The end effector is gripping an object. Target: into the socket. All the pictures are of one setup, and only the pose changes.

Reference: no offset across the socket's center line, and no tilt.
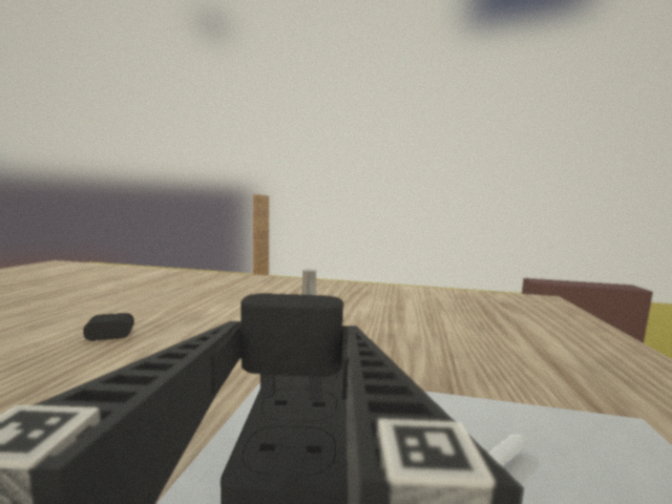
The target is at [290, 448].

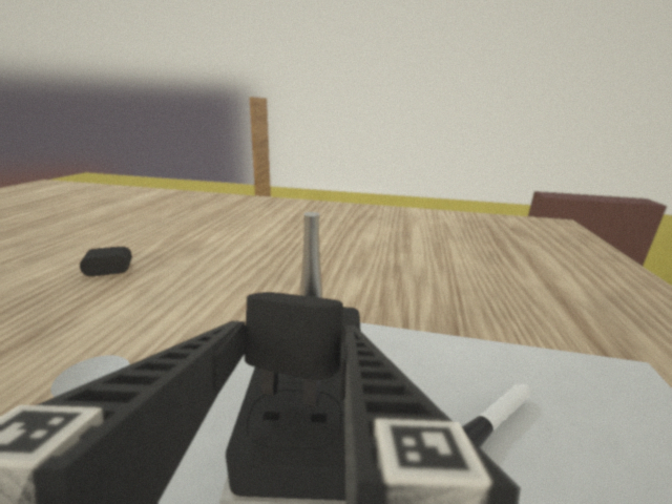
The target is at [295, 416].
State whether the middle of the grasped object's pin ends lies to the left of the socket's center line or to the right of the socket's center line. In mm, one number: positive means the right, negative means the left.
-2.3
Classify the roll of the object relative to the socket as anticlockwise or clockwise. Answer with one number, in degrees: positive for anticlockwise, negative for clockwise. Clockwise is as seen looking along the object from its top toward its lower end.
-24
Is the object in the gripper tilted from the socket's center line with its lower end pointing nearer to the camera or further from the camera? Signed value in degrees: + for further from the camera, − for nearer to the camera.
-20
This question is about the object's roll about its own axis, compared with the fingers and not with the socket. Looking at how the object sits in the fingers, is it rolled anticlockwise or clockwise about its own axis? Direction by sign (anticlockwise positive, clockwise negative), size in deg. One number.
-24
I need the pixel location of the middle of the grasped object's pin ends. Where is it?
[289, 399]
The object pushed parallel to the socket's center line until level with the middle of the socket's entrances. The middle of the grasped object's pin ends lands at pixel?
[290, 416]
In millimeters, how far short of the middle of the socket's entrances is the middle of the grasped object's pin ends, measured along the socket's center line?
10.4 mm

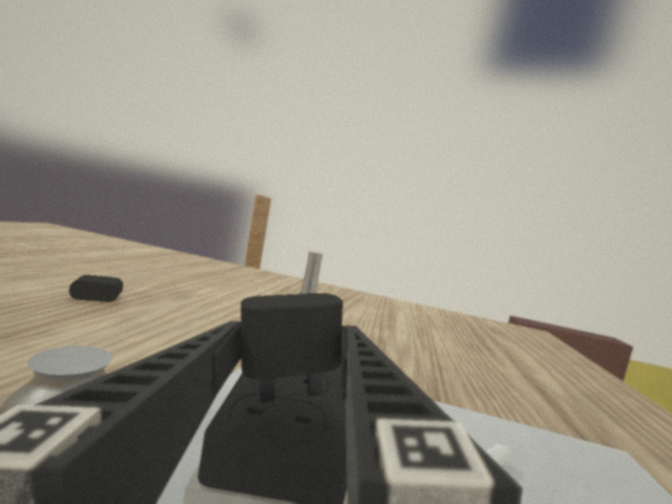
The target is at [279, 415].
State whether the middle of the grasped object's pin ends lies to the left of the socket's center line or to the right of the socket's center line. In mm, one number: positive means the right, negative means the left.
3.9
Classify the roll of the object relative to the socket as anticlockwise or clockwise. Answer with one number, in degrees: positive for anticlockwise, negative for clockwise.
20
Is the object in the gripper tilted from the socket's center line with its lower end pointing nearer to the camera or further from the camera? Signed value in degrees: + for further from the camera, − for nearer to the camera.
2
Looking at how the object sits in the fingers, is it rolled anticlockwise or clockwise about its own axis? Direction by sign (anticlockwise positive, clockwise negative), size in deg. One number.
20
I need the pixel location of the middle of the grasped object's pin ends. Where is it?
[291, 397]
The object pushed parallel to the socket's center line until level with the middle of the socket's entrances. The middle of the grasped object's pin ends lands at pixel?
[288, 412]
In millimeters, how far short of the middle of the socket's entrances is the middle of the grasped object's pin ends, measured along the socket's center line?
7.8 mm

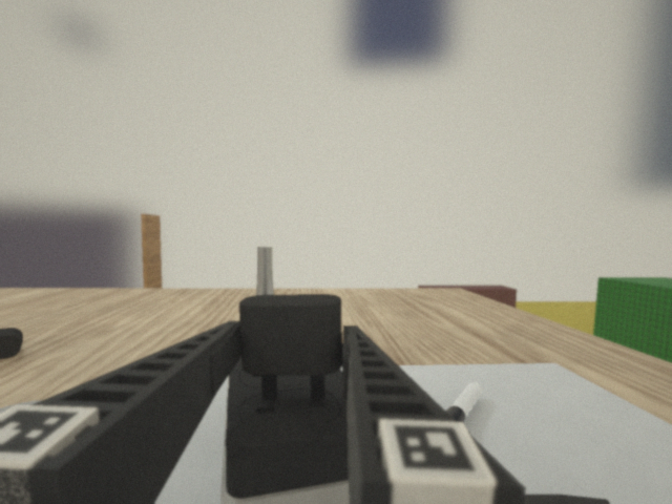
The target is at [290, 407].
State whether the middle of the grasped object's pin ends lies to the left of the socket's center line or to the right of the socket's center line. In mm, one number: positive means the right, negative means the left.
1.5
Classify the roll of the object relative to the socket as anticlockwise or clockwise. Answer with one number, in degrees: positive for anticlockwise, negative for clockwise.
-16
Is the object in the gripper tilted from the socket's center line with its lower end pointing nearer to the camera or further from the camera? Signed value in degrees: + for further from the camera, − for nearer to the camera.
2
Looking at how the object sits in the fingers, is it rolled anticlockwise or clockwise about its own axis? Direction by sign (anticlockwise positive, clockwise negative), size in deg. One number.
0
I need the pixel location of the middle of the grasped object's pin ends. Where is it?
[294, 397]
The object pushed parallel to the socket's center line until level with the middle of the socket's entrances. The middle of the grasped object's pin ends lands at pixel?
[294, 399]
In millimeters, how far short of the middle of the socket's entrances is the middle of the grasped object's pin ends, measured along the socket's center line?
0.6 mm

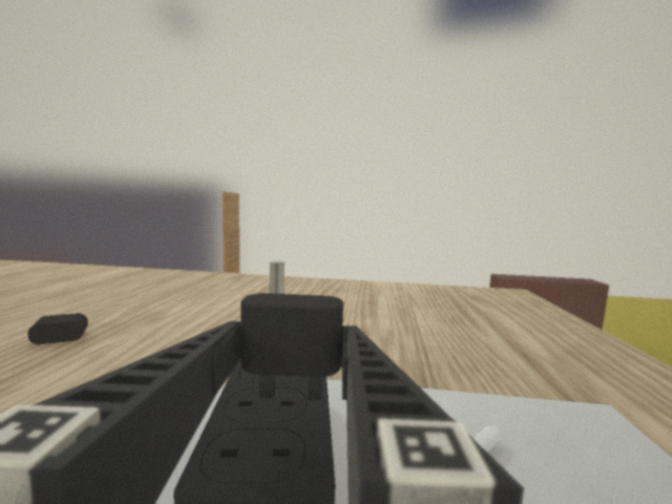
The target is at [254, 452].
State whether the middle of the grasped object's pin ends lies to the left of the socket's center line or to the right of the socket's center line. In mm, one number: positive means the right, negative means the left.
15.6
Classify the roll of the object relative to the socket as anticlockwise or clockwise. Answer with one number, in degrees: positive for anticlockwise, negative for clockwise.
-4
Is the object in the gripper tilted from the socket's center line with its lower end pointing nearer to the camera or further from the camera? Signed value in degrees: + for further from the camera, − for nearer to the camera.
0
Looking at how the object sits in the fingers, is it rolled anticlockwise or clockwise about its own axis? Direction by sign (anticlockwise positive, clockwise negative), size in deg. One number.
0
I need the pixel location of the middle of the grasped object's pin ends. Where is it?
[291, 397]
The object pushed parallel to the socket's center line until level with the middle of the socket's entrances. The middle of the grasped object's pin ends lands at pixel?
[290, 433]
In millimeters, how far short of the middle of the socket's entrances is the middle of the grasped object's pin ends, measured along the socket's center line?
18.4 mm

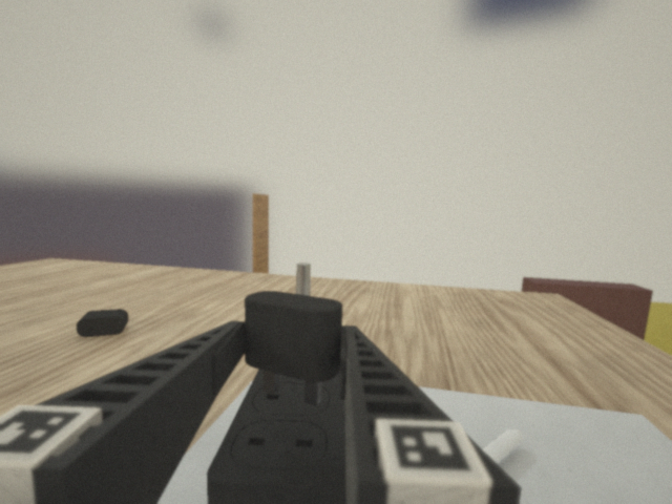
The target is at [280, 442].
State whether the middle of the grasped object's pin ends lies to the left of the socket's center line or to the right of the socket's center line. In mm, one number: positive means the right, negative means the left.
4.7
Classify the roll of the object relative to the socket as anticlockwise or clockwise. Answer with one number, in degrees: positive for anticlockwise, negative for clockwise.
-22
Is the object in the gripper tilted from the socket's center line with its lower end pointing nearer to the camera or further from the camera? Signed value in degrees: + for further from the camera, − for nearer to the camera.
0
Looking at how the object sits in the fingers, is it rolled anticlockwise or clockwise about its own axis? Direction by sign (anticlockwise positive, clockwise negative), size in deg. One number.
-22
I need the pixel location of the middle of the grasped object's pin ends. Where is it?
[291, 397]
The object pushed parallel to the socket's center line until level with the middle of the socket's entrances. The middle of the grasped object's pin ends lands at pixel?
[290, 437]
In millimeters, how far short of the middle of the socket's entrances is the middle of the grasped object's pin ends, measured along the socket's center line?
20.7 mm

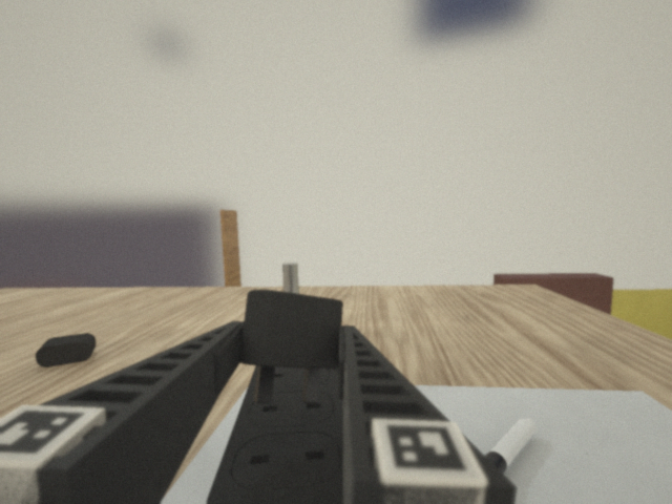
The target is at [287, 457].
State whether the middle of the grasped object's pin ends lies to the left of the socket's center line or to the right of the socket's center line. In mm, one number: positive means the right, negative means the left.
0.9
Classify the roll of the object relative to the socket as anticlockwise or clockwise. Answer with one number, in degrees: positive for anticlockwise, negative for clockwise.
25
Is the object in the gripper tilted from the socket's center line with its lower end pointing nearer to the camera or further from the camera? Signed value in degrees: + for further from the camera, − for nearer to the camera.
-19
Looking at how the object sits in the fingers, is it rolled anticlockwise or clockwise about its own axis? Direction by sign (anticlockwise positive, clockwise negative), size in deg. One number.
30
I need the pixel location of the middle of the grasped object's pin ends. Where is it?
[287, 402]
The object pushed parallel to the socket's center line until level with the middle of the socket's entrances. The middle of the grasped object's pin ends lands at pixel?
[288, 439]
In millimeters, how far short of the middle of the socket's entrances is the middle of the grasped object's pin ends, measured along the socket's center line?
16.9 mm

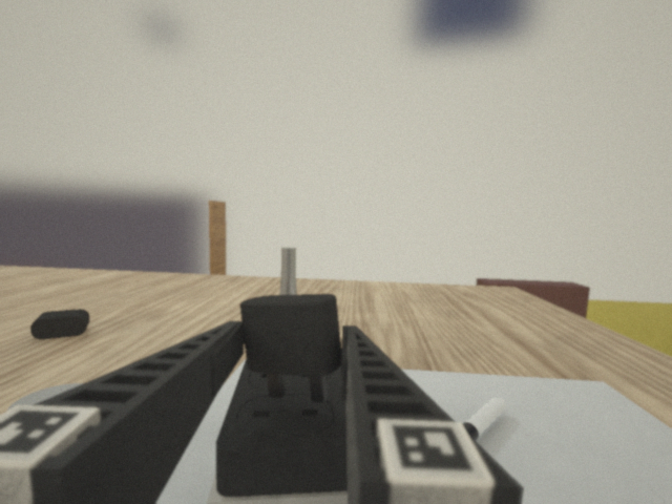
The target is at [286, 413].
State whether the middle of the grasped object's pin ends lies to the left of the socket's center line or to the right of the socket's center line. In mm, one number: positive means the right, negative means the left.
5.3
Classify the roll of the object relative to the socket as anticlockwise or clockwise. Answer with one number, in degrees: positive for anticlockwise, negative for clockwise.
-29
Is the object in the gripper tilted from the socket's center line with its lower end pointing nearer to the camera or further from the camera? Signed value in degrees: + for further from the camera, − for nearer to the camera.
-4
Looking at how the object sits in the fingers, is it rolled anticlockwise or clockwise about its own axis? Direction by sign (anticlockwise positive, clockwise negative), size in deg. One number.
-22
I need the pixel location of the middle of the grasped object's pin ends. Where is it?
[298, 398]
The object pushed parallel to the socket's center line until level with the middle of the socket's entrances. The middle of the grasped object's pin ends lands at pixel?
[297, 411]
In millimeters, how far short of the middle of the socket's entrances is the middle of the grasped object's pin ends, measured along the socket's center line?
6.4 mm
